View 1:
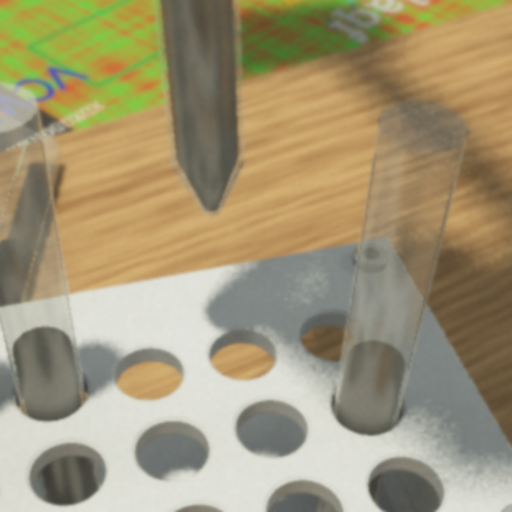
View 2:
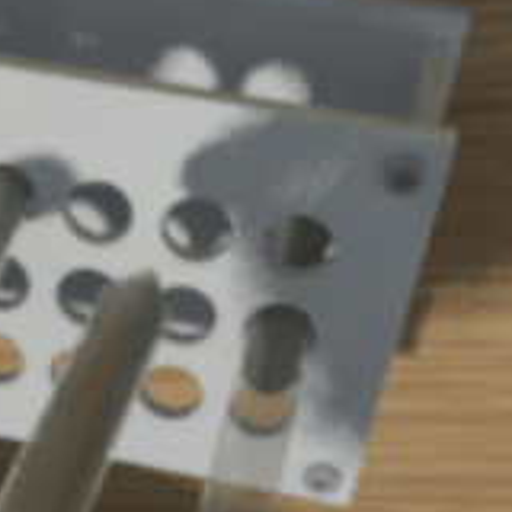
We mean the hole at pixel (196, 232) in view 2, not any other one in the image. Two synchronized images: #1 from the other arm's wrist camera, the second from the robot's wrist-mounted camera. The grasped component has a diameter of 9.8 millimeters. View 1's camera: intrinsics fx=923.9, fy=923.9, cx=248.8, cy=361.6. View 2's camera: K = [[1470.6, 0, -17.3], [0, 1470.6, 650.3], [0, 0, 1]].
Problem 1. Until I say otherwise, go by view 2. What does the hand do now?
Tilt the grasped component's back end 3 degrees right, pivoting on its leading end. Move the grasped component 4.3 mm right and 5.9 mm away from the camera. Then slide it straight in.
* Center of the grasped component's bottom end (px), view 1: (211, 211)
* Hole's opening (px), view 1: (243, 352)
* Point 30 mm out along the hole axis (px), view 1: (248, 200)
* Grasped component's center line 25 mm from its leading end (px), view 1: (200, 47)
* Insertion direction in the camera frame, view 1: [-0.03, 0.66, 0.75]
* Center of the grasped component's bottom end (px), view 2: (149, 275)
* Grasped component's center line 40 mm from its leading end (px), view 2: (67, 452)
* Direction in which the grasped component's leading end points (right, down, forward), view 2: [0.31, -0.68, 0.66]
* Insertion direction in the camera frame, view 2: [0.26, -0.70, 0.66]
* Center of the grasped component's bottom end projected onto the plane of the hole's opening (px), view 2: (180, 188)
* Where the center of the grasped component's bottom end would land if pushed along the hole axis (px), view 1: (211, 327)
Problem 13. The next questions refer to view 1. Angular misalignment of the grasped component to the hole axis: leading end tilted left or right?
Right
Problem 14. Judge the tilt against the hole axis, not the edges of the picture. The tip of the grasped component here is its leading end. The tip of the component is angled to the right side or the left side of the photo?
It is angled to the right side.
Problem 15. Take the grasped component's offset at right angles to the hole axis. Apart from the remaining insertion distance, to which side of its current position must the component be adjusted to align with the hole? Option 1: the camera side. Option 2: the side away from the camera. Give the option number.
1
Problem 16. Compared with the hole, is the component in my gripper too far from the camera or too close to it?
It's too far from the camera.
